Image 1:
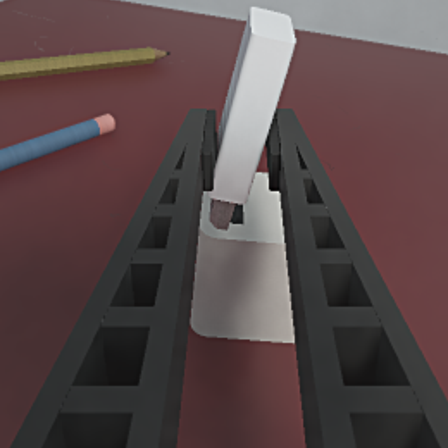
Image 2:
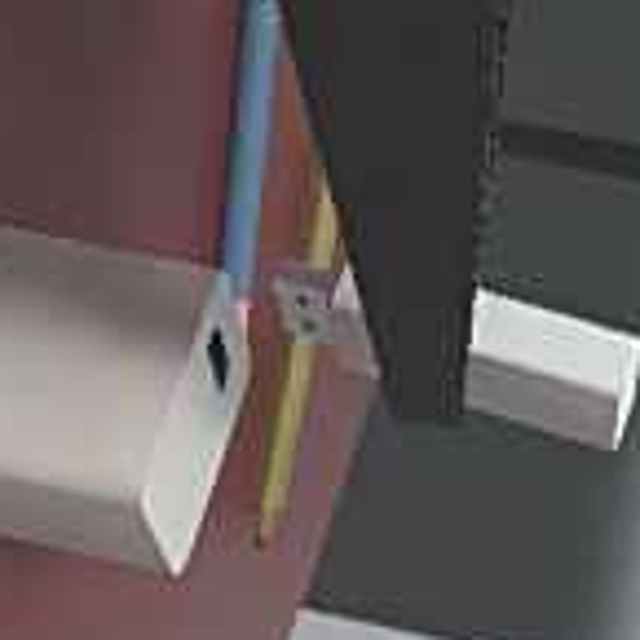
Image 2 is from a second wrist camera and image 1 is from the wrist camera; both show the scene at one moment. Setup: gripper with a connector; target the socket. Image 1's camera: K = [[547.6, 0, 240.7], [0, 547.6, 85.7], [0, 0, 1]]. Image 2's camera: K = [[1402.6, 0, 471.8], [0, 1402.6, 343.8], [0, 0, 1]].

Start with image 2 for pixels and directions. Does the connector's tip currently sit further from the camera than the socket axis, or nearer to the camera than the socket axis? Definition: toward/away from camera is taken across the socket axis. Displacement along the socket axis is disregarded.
Nearer
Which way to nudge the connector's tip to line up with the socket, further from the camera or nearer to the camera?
Further
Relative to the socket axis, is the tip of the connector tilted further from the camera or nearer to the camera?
Further
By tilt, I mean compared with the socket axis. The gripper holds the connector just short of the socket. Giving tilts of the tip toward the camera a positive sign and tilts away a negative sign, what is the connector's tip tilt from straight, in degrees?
-6°
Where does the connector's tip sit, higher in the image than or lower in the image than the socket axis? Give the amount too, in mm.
11.3 mm higher
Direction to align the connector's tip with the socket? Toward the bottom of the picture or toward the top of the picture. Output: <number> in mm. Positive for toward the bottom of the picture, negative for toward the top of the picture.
11.3
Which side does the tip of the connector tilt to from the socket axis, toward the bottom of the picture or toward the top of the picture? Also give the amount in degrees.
6° up
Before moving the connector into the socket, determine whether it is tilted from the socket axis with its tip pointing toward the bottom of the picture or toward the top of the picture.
Up
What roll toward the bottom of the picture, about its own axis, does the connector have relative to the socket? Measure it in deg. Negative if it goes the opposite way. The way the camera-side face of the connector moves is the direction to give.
0
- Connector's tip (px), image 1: [219, 210]
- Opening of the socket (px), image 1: [234, 207]
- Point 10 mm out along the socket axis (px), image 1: [238, 176]
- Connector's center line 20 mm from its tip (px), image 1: [238, 141]
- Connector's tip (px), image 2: [284, 290]
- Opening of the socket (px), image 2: [219, 359]
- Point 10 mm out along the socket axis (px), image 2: [285, 373]
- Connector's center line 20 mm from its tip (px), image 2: [420, 333]
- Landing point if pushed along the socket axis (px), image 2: [213, 276]
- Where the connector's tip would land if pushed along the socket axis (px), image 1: [215, 243]
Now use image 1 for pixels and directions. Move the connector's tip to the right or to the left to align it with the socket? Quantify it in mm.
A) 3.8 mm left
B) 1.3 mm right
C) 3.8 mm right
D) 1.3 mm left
C
